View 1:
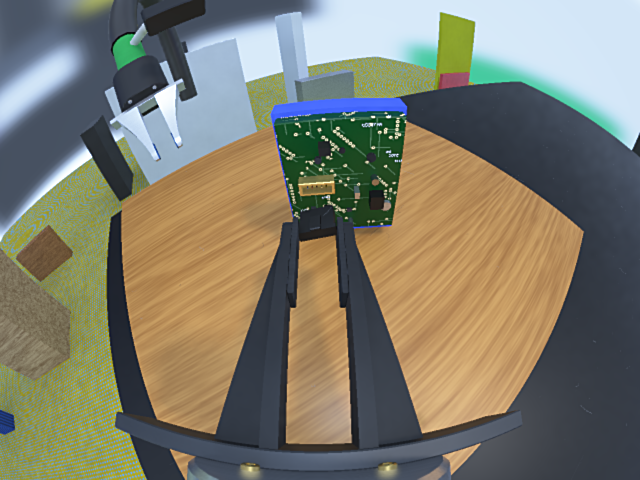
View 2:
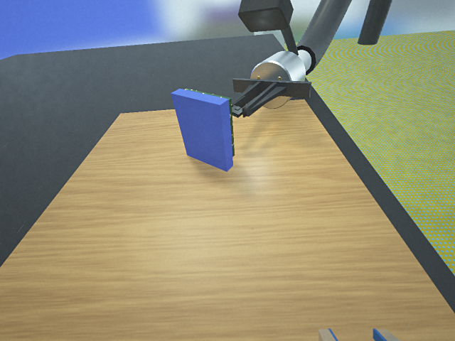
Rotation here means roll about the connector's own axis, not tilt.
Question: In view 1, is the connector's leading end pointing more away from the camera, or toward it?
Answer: away

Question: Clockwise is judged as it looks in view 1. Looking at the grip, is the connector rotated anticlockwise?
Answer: yes

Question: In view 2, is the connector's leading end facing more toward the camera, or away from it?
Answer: toward

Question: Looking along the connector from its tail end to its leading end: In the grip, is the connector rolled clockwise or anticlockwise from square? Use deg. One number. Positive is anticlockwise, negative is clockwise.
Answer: +16
